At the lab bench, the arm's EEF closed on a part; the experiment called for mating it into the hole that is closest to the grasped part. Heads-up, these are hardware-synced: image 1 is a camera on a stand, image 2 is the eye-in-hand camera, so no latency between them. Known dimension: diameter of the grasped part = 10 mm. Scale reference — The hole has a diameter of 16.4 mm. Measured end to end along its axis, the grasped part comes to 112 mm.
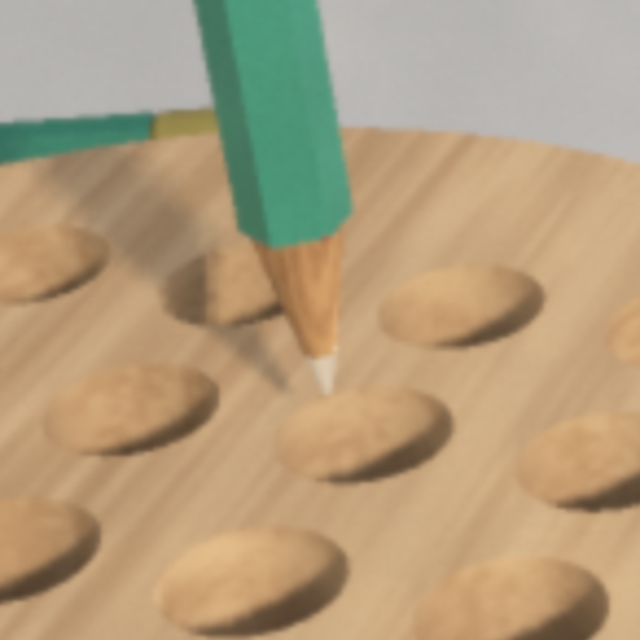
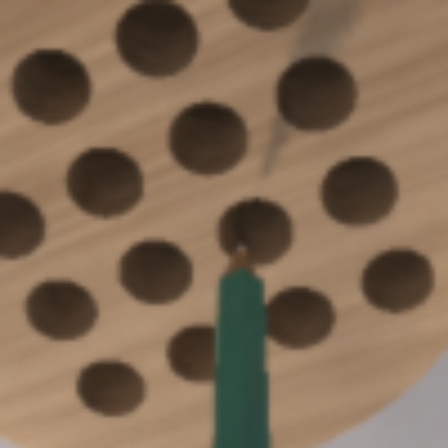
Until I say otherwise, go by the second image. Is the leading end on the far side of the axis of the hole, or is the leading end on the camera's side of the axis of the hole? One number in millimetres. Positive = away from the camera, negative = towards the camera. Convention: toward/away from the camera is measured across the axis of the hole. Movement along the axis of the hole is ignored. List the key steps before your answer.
The second image: leading end at [240, 247], hole at [255, 232]
The first image: leading end at [327, 391], hole at [363, 434]
Let g be the gap along the axis, d the offset away from the second image's camera, and s the offset to the right in the second image
s ≈ -3.2 mm
In the second image it looks 2.8 mm out along the axis: 0.47 g + 0.88 d + 0.01 s = 2.8
In the first image it looks 4.3 mm out along the axis: 0.85 g - 0.41 d + 0.32 s = 4.3
Solving: g = 6.2 mm, d = -0.1 mm
Final answer: -0.1
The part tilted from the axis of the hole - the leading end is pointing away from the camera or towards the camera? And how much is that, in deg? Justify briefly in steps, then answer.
If it were straight, the part would be seen about 29° from end-on
It's seen about 29° from end-on
Its tail end leans 29 - 29 = 0°
Final answer: 0°
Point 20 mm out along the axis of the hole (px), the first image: [331, 241]
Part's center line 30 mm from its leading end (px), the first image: [271, 86]
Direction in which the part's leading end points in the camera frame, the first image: [0.07, 0.85, 0.52]
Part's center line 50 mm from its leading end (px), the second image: [240, 391]
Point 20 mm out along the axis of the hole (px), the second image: [256, 281]
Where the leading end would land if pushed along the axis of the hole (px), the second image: [240, 232]
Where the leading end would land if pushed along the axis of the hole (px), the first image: [337, 449]
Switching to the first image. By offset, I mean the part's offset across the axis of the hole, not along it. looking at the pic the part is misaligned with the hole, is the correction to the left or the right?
to the right
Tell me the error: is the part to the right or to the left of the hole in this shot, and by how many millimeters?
To the left, 2.6 millimeters
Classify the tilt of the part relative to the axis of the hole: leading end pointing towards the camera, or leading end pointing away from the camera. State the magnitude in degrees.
0°
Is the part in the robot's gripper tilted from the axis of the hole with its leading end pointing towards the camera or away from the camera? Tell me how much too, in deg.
0°
